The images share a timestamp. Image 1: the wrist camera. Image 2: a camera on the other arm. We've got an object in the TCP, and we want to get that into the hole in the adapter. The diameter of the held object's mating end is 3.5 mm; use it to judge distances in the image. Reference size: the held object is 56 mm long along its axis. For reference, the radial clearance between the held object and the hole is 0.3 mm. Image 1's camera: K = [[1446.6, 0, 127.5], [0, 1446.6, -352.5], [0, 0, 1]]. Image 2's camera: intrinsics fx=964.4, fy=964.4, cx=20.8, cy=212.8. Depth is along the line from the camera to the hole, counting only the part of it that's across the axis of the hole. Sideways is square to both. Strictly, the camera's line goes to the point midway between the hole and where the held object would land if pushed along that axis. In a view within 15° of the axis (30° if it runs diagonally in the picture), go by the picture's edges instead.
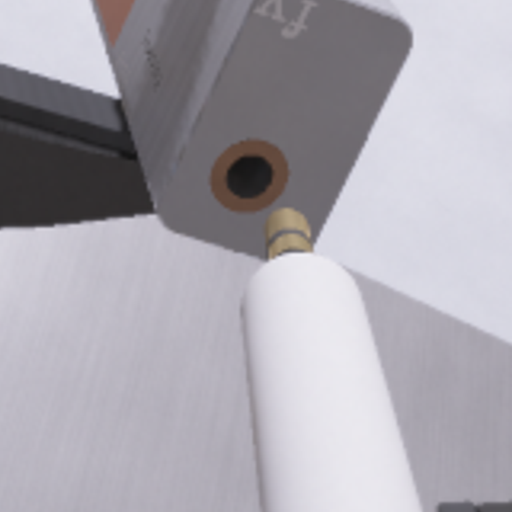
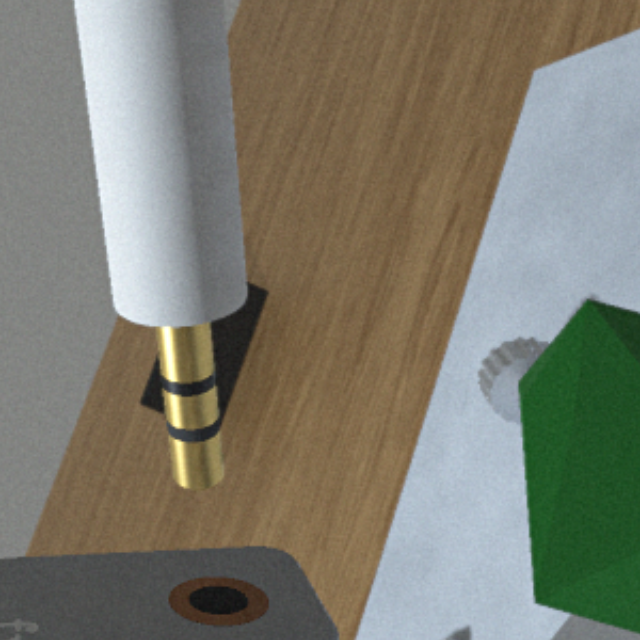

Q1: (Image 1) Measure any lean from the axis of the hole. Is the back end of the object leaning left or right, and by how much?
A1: Left, 6°
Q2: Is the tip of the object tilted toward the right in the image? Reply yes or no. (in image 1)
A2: yes
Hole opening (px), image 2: [218, 600]
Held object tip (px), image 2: [199, 480]
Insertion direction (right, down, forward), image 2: [0.06, 0.99, 0.09]
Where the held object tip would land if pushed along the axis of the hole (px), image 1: [258, 168]
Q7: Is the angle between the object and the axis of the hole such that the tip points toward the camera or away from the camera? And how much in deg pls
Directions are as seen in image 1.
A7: Away, 14 deg
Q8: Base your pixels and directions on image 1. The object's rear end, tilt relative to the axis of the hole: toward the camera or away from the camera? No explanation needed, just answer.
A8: Toward
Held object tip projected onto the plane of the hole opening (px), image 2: [204, 597]
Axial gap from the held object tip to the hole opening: 8.5 mm
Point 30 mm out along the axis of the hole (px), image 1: [362, 434]
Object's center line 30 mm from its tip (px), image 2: [153, 50]
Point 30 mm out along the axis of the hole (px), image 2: [200, 168]
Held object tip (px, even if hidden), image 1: [285, 227]
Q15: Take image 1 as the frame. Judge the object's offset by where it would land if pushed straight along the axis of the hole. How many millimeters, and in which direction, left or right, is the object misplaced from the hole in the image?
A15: 1.0 mm, right
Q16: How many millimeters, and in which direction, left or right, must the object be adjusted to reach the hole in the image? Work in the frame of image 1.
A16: 1.0 mm, left
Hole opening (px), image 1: [249, 176]
